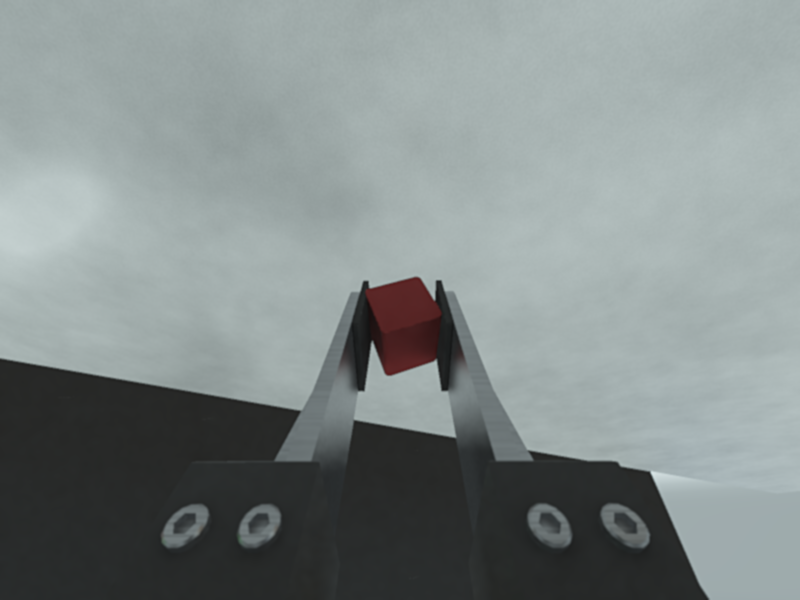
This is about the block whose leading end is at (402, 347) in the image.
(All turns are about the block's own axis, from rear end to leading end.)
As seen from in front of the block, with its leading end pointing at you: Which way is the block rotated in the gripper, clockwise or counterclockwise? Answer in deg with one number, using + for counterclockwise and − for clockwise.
-20
